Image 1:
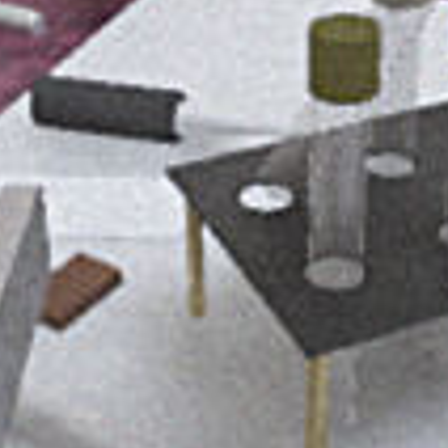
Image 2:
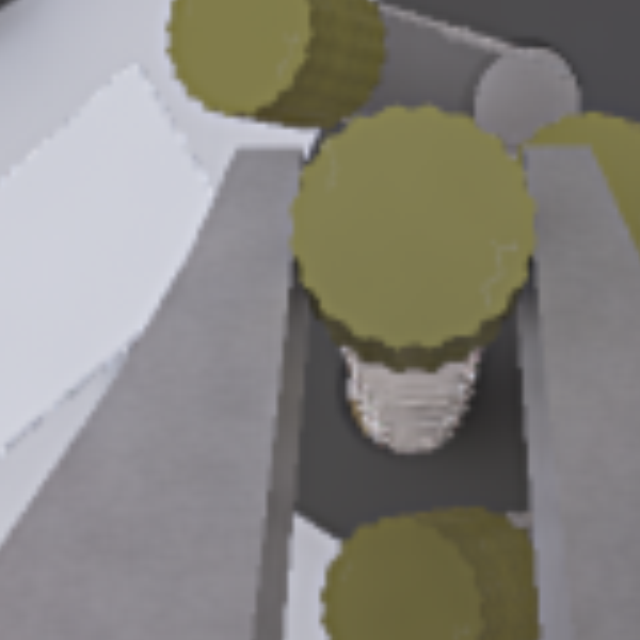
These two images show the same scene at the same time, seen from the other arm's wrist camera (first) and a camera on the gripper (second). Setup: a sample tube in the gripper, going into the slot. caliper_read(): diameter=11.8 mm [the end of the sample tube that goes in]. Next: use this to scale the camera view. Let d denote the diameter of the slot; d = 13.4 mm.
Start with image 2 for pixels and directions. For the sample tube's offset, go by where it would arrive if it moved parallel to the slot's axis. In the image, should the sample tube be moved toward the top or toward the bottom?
Top

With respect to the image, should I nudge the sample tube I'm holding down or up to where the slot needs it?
up

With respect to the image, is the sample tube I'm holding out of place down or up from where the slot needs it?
down

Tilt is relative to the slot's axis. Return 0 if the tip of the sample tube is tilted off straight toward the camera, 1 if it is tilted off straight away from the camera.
1

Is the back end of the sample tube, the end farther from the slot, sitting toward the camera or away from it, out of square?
Toward the camera

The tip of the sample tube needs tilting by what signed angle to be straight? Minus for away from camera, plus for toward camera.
+28°

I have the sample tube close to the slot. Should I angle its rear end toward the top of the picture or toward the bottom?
Bottom

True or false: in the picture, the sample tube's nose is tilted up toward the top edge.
False

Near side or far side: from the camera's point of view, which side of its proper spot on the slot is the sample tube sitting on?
Near side

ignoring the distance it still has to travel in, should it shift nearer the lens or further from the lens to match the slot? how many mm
further from the lens, 5 mm
